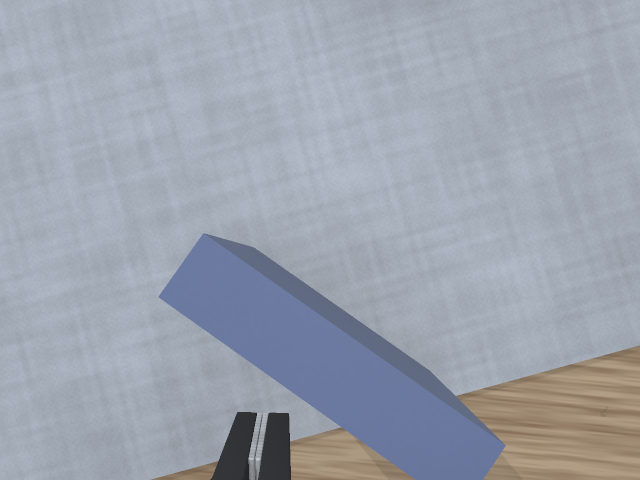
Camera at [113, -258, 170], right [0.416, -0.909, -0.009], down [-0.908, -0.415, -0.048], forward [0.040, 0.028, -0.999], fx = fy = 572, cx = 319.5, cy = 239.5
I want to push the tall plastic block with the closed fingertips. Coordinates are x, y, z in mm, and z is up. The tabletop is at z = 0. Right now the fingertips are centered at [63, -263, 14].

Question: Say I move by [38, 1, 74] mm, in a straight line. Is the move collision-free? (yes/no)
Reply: no

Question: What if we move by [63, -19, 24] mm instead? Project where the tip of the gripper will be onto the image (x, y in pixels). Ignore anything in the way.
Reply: [442, 257]

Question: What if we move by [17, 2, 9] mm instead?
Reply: [281, 392]

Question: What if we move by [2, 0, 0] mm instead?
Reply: [267, 436]

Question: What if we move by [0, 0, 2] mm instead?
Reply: [262, 447]
